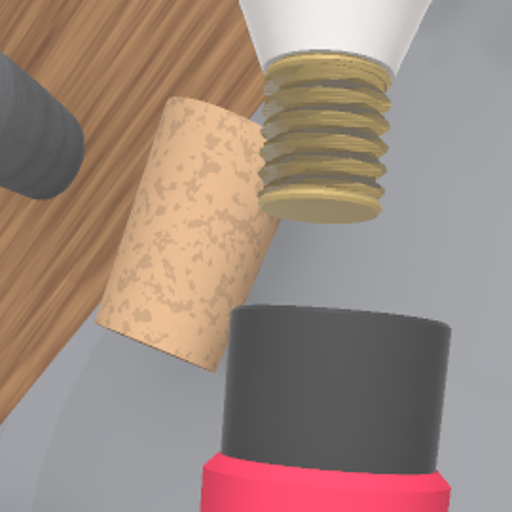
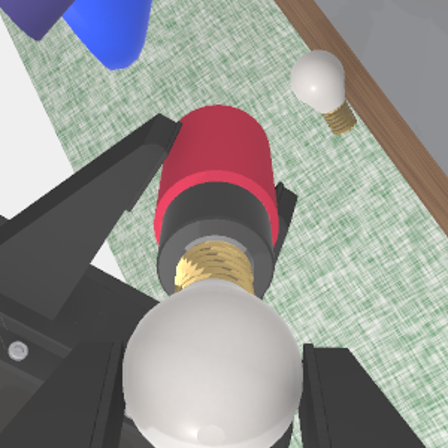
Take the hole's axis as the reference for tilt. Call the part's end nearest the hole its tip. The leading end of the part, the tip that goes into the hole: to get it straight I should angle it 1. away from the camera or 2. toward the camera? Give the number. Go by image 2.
2

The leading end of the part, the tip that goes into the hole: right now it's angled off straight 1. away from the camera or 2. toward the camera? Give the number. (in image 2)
1

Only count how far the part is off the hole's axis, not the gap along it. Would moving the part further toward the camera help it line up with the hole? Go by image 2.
No

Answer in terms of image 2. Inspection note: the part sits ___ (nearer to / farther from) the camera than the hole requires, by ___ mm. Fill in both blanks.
Nearer to, 5.3 mm
